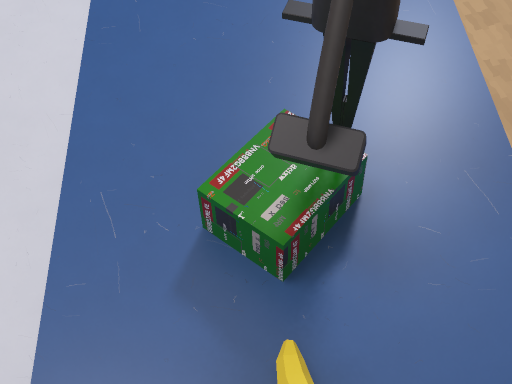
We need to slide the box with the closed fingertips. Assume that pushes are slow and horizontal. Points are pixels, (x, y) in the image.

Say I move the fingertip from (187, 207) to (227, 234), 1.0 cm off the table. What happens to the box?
It slides, and turns counterclockwise by about 25° (seen from above).
